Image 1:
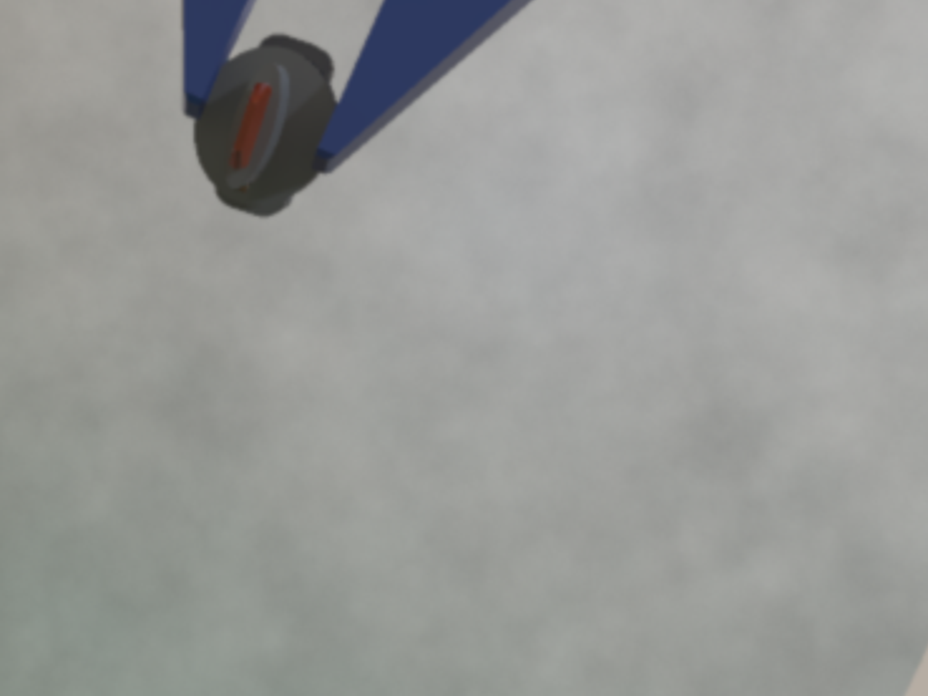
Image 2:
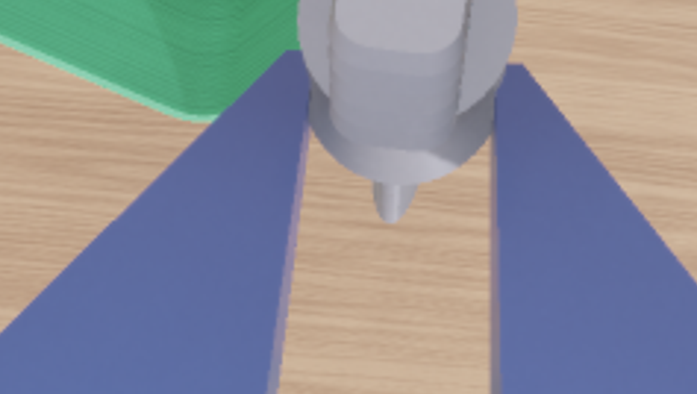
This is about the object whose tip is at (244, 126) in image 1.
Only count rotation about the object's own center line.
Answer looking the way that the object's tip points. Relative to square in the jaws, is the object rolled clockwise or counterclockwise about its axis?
clockwise
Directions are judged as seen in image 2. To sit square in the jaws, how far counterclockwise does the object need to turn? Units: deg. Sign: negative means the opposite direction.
+4
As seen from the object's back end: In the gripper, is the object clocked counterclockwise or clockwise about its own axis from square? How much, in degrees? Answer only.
clockwise, 4°
